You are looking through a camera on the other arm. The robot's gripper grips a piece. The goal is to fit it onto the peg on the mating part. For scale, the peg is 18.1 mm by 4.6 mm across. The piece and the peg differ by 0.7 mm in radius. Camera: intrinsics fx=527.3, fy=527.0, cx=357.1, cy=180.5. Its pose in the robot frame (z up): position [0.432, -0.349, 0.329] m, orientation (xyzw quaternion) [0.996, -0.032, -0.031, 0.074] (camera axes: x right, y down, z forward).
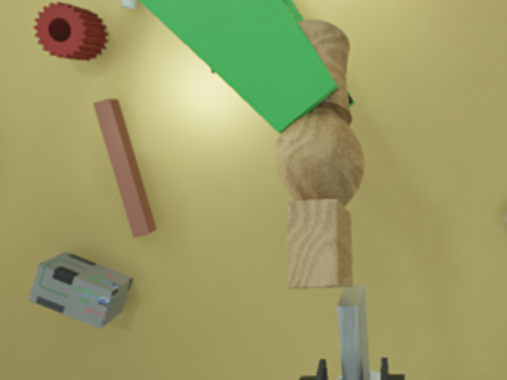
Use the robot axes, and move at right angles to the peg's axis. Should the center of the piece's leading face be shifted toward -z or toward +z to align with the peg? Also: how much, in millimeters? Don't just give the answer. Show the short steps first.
Move to the right ≈ 6.0 mm, along [0.99, -0.01, -0.12]
Move away from the viewer ≈ 9.2 mm, along [-0.12, -0.10, -0.99]
z: 6.0 × -0.12 + 9.2 × -0.99 = -9.8 mm
Final answer: 9.8 mm -z

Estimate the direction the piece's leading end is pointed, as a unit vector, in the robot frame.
[-0.01, -0.94, 0.34]

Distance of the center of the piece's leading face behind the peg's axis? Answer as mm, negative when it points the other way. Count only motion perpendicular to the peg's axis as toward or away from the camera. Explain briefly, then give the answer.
Leading end at [323, 287], peg at [351, 294]
Gap along the axis ≈ 4.4 mm
Pushed straight on, it lands at [324, 308]
Its miss has a component of 11.7 px toward the viewer
Scale that way ≈ 1.27 px/mm
Offset = 11.7 / 1.27 = 9.2 mm
Final answer: -9.2

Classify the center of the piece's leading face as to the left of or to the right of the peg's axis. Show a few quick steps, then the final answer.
Leading end at [323, 287], peg at [351, 294]
Gap along the axis ≈ 4.4 mm
Pushed straight on, it lands at [324, 308]
Its miss has a component of 27.6 px to the left
Scale that way ≈ 4.63 px/mm
Offset = 27.6 / 4.63 = 6.0 mm
Final answer: Left

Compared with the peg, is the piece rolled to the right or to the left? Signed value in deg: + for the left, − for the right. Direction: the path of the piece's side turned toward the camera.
0

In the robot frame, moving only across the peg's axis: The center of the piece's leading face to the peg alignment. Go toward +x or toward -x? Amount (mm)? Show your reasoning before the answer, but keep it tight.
Move to the right ≈ 6.0 mm, along [0.99, -0.01, -0.12]
Move away from the viewer ≈ 9.2 mm, along [-0.12, -0.10, -0.99]
x: 6.0 × 0.99 + 9.2 × -0.12 = 4.8 mm
Final answer: 4.8 mm +x

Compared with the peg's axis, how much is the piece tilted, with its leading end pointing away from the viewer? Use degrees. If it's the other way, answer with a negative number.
-14

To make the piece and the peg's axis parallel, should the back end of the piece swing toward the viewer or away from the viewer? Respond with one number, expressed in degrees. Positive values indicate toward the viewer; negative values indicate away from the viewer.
14

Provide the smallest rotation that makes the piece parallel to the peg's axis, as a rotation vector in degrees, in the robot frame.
[14, 0, 1]

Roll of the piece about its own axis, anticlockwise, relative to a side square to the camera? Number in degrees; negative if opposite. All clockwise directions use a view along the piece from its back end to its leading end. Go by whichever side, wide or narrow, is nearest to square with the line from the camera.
-10

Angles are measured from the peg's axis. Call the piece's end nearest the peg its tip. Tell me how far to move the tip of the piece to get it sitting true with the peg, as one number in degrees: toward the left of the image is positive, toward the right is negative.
-2°

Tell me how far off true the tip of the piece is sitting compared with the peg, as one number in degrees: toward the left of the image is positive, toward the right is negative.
2°

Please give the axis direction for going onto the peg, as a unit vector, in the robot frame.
[0.00, -1.00, 0.10]
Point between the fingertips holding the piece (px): [322, 115]
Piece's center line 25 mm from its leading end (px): [321, 170]
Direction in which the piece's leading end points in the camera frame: [0.03, 0.98, -0.20]
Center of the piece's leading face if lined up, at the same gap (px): [350, 275]
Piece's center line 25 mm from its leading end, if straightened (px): [315, 167]
